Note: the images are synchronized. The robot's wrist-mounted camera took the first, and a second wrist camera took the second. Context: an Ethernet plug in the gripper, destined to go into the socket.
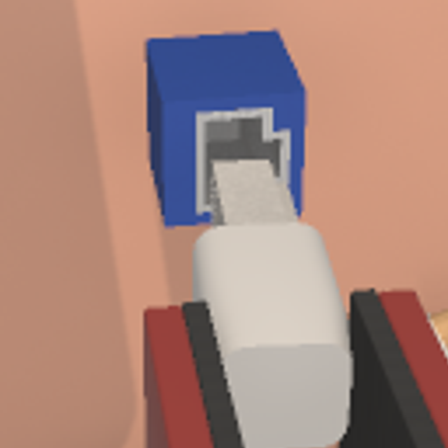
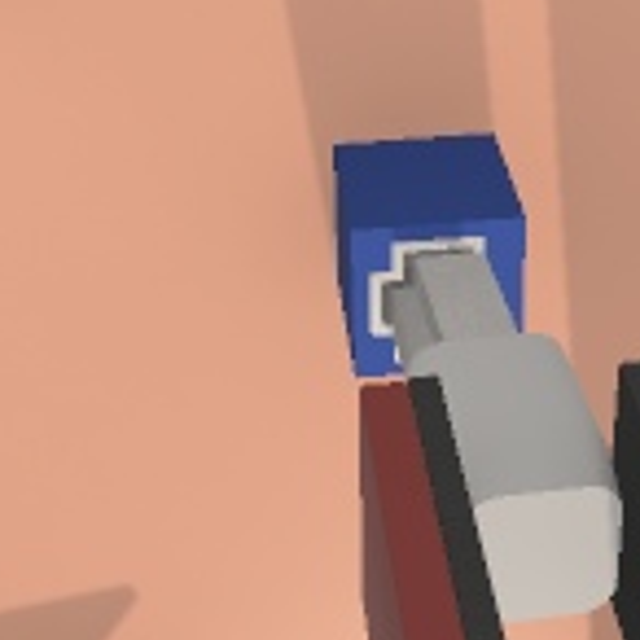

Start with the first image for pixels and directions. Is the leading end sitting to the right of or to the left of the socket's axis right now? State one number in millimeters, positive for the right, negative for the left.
-0.9
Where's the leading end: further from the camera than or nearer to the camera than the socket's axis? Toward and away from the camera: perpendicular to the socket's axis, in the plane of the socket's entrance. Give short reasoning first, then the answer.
The first image: leading end at (239, 201), socket at (233, 161)
The second image: leading end at (447, 304), socket at (438, 299)
Let g be the gap along the axis, d the offset away from the first image's camera, and s the offset to the right in the first image
s ≈ -0.9 mm
In the first image it looks 4.7 mm out along the axis: 0.54 g + 0.84 d = 4.7
In the second image it looks 0.6 mm out along the axis: 0.58 g - 0.81 d + 0.05 s = 0.6
Solving: g = 4.7 mm, d = 2.6 mm
So: Further
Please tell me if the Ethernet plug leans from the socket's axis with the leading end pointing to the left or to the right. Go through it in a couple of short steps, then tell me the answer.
Leading end at (239, 201)
30 mm back along its center line: (277, 366)
If it were straight, that would be at (292, 365)
The difference has a component of 15.2 px to the left
At about 10.22 px/mm, that's 15.2 / 10.22 = 1.5 mm
Its back end leans asin(1.5 / 30) = 3° that way, so its leading end points to the right
So: Right
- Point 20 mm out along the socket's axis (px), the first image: (265, 257)
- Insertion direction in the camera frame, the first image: [-0.08, -0.48, 0.88]
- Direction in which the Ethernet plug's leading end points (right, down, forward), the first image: [-0.03, -0.48, 0.88]
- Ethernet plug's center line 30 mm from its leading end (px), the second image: (526, 516)
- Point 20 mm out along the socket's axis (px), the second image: (473, 428)
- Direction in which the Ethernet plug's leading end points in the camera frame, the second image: [-0.13, -0.47, 0.87]
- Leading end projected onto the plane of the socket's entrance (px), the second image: (440, 276)
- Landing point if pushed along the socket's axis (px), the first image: (232, 180)
